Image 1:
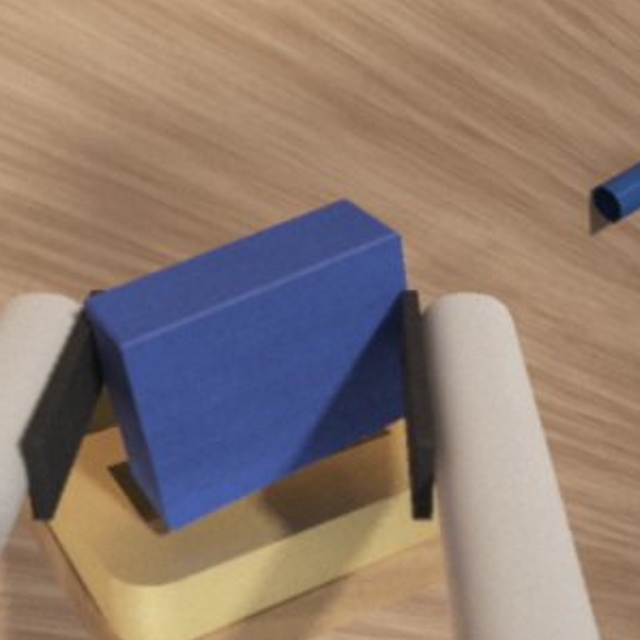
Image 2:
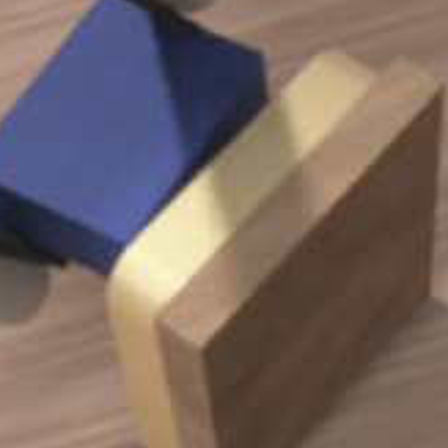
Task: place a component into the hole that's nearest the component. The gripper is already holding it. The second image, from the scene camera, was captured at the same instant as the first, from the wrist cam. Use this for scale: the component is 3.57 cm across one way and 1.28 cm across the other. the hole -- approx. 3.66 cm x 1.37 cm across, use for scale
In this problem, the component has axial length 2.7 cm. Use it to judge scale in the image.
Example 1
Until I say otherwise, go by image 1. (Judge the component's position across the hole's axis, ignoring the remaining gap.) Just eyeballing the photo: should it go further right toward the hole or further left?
It should go further left.
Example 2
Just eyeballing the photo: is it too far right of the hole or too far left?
It's too far right.
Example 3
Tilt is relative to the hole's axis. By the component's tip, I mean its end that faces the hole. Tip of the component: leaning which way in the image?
Right
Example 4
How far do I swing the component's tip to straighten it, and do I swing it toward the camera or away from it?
4°, toward the camera
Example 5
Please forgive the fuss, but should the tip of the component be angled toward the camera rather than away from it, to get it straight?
Yes
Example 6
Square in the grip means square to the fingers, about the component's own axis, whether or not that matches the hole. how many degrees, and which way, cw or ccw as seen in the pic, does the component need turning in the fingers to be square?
31° cw
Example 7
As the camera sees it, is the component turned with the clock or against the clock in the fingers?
against
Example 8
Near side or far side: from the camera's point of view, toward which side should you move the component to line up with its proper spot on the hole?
Far side
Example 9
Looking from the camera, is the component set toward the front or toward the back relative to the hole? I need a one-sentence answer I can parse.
It is set toward the front.
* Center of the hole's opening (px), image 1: (252, 450)
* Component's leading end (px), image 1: (279, 443)
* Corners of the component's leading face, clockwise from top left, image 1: (132, 477), (370, 367), (422, 411), (172, 534)
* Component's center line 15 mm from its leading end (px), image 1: (260, 348)
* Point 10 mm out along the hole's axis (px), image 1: (249, 387)
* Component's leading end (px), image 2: (204, 173)
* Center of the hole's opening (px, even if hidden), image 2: (237, 224)
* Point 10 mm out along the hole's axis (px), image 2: (182, 190)
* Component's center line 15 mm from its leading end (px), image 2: (113, 132)
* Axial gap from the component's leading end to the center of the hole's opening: 5.4 mm
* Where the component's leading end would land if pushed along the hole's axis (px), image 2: (234, 192)
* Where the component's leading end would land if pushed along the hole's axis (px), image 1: (280, 478)
